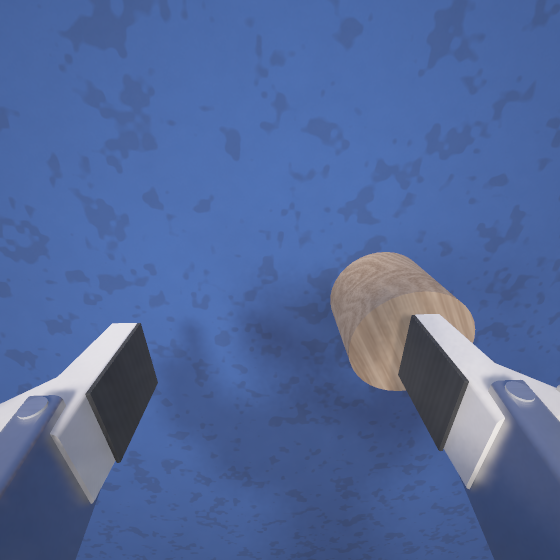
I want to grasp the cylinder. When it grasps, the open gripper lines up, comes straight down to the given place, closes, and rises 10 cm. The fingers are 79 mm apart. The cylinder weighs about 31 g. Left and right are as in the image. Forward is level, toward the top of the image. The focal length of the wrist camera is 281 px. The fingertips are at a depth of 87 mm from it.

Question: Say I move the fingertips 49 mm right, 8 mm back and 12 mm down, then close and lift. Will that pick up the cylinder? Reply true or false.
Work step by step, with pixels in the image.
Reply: Open fingertips: [304, 346] and [518, 340]
Their height above the table: 31 mm
Way in: clear.
The fingers overlap it by 4 mm from their tips.
Width at the pads: 43 mm
Once gripped, the pads press on it head-on.
Weight: about 31 g
Center of mass: [391, 317], 2 mm horizontally from the middle of where it's gripped
The pads can hold that.
Answer: true
